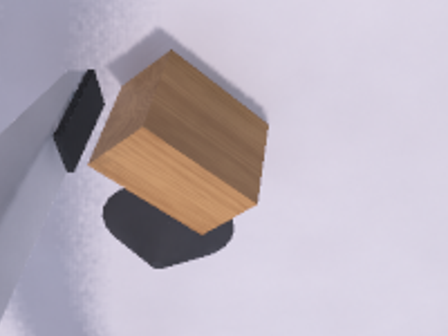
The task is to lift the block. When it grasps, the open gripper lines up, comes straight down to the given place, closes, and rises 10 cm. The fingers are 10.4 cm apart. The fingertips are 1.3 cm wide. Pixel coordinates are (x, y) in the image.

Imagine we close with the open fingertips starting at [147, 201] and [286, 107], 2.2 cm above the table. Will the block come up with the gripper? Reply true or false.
true
